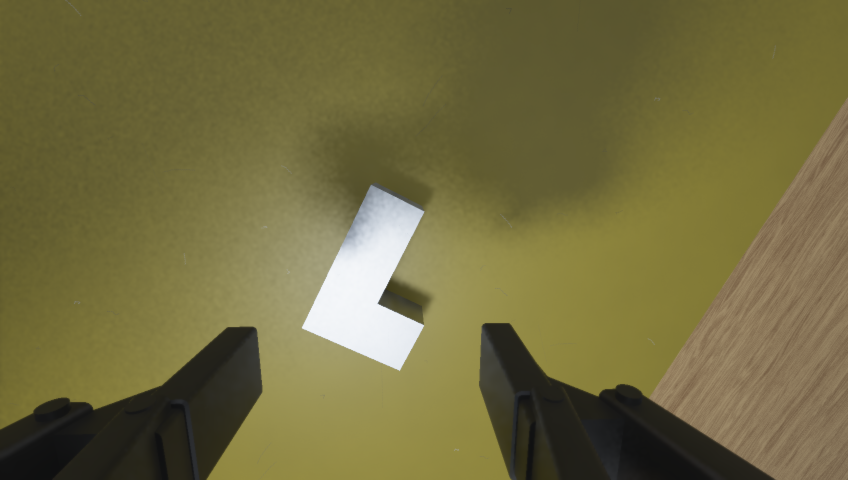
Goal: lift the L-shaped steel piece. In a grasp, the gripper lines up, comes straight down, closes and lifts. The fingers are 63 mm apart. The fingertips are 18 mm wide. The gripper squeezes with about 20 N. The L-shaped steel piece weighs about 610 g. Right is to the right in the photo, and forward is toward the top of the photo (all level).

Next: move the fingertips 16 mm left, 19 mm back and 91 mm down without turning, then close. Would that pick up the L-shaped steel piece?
No
